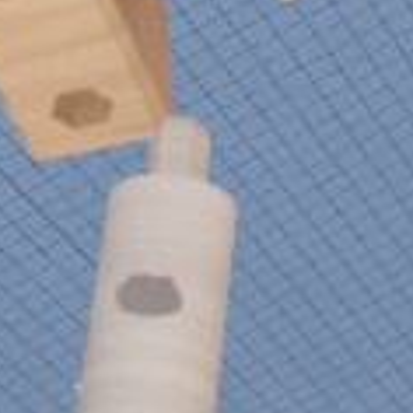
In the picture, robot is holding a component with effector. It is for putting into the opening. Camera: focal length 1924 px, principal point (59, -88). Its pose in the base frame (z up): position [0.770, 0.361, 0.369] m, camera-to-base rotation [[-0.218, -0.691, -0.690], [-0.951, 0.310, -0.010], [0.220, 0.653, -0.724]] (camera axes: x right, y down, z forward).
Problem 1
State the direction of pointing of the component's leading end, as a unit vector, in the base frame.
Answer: [0.10, -0.39, -0.92]

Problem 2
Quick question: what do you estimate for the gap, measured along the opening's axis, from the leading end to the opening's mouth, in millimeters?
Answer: 4 mm

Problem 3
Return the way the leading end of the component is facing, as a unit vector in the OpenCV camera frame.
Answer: [0.15, -0.79, 0.60]

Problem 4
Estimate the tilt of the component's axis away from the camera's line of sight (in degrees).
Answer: 59°

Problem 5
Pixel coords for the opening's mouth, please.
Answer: (81, 109)

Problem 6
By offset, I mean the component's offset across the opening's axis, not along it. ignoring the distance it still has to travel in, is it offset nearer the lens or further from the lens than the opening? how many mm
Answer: nearer the lens, 2 mm

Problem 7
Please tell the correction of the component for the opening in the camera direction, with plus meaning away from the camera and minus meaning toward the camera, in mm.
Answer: +2 mm

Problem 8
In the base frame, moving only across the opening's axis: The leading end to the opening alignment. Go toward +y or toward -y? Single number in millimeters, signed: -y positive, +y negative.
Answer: -9

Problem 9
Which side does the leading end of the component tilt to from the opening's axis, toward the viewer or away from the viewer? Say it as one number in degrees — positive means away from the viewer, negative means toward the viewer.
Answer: -7

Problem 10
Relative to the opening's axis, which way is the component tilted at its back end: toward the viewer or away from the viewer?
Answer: away

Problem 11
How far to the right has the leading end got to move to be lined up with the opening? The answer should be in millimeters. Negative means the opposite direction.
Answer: -9

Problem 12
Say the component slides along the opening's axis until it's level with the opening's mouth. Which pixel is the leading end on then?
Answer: (179, 89)

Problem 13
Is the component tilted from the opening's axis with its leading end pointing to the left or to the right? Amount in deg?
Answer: right, 9°

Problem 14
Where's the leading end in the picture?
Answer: (182, 128)
